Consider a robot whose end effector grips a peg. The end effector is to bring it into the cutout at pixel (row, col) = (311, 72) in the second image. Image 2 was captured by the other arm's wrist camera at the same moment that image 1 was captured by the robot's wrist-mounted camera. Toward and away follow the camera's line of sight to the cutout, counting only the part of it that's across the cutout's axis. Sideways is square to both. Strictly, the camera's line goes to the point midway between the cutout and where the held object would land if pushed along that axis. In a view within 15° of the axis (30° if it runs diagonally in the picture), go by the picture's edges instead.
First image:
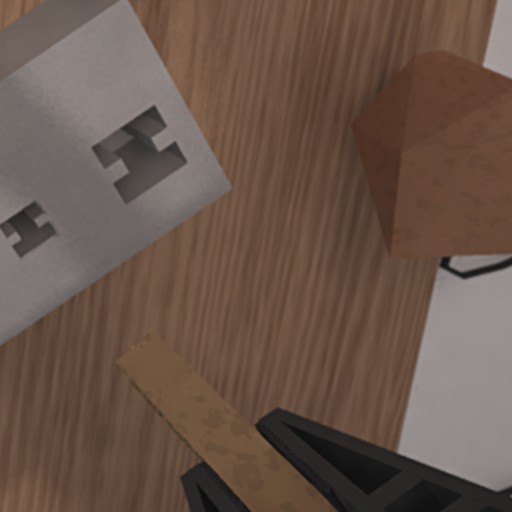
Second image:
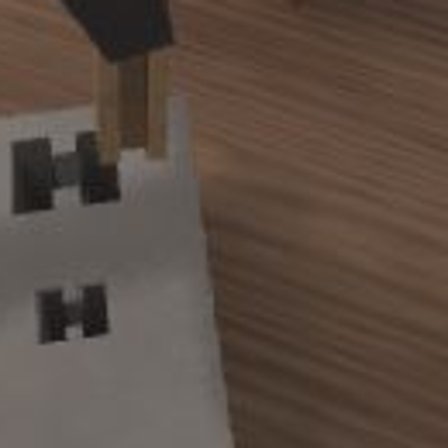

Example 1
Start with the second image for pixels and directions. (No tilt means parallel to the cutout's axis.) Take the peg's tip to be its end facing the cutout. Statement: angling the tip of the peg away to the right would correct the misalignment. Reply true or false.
true
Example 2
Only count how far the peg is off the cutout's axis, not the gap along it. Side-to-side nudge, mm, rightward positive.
-14.1 mm
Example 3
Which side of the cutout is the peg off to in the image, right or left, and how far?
Right, 14.1 mm
